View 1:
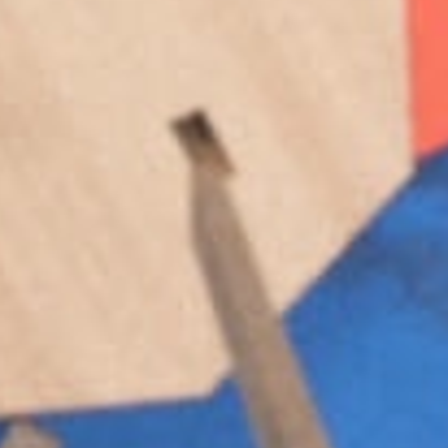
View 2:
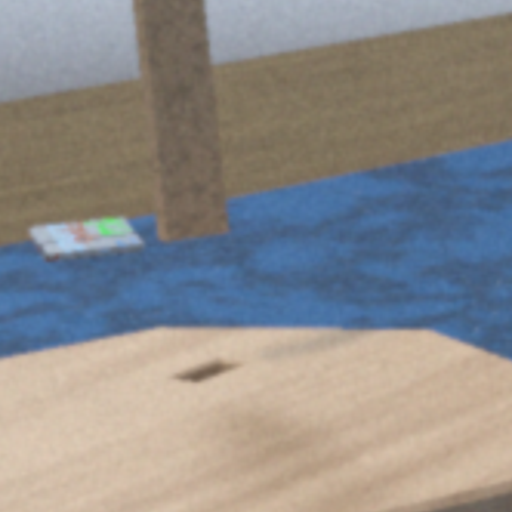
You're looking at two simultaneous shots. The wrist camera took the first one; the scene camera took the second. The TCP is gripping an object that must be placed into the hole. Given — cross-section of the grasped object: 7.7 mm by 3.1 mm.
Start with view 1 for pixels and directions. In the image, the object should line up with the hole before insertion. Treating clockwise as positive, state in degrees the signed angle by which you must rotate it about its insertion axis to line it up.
-26°
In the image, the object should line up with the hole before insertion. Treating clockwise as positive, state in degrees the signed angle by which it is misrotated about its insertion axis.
+26°
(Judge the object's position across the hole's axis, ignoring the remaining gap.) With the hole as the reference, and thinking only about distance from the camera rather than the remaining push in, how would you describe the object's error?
Closer to the camera than the target
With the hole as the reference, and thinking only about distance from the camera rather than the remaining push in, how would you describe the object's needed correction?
Further from the camera
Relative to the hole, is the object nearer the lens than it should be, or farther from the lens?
Nearer
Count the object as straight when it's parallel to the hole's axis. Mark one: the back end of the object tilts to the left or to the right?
right
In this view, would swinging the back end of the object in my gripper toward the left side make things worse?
No
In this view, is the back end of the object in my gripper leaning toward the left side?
No
